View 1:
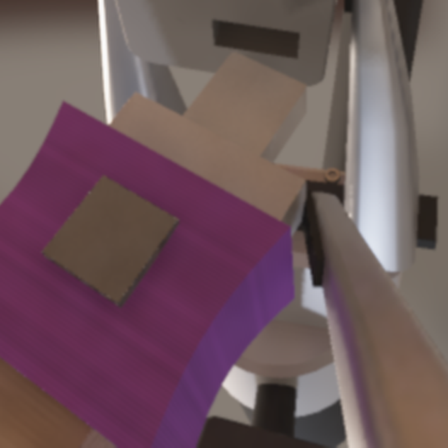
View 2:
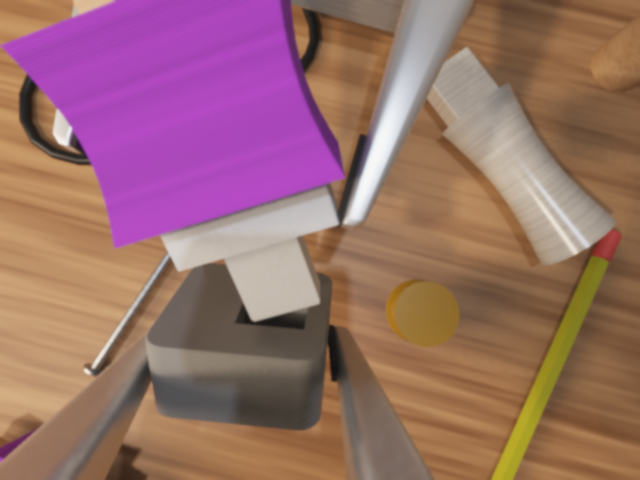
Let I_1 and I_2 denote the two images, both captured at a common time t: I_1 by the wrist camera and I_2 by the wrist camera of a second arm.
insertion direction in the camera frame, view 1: [0.20, -0.81, 0.55]

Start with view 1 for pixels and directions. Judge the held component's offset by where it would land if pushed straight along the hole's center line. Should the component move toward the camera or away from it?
toward

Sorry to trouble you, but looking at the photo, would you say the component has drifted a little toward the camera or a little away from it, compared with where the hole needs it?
away
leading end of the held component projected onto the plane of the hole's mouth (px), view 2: (287, 325)
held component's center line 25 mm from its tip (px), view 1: (194, 185)

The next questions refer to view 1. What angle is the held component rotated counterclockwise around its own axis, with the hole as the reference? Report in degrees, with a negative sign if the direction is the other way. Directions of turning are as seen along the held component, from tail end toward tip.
4
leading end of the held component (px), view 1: (270, 80)
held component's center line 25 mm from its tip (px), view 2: (247, 204)
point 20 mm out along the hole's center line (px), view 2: (272, 241)
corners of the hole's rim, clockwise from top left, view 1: (211, 19), (300, 32), (297, 59), (213, 45)

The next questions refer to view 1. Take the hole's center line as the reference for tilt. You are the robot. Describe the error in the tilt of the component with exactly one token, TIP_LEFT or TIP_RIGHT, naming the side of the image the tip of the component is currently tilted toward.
TIP_RIGHT

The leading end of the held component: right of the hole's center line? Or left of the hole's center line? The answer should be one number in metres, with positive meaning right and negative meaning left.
0.0045

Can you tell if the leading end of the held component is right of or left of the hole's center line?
right

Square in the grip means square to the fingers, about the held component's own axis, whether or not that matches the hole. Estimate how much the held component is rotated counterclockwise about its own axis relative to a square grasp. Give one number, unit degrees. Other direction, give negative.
9
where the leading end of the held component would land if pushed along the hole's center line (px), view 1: (276, 52)
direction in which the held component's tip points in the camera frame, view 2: [0.30, 0.87, 0.38]
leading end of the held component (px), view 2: (287, 303)
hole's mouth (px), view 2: (272, 315)
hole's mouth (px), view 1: (255, 39)
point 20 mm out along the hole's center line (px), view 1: (233, 132)
